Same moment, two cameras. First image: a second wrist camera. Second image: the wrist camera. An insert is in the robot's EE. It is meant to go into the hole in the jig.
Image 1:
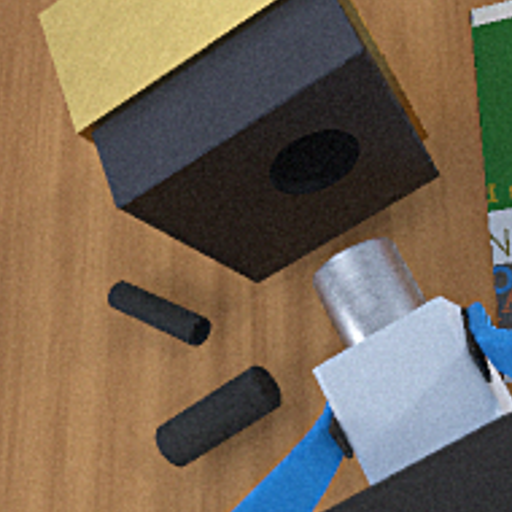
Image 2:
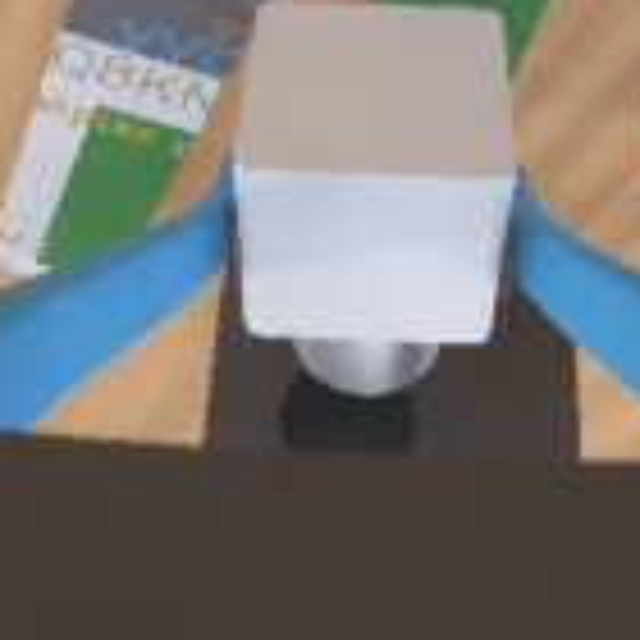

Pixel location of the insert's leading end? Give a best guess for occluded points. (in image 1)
(352, 261)
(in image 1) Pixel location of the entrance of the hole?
(315, 163)
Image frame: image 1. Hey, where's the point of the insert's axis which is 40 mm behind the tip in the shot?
(429, 406)
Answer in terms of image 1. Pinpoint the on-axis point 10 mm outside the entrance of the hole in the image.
(329, 194)
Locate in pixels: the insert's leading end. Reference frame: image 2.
(367, 339)
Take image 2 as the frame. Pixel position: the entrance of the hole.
(348, 418)
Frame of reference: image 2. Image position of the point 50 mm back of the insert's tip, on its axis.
(376, 97)
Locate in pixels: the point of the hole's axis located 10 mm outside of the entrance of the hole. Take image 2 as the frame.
(349, 395)
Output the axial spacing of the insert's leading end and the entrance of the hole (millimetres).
28.7 mm
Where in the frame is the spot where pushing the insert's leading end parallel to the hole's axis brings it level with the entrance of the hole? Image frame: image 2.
(361, 412)
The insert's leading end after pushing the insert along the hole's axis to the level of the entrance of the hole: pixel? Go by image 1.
(310, 170)
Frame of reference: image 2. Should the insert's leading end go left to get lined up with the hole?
yes
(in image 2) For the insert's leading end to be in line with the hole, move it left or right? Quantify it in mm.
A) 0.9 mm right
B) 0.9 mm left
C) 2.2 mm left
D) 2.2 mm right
C
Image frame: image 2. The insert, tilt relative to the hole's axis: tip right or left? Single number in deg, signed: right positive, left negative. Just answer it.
1.2
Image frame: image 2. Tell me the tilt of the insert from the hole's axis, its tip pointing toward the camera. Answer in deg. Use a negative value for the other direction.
10.0
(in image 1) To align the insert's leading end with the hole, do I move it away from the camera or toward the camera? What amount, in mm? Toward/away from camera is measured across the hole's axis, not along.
toward, 1.8 mm
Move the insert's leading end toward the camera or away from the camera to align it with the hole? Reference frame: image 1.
toward
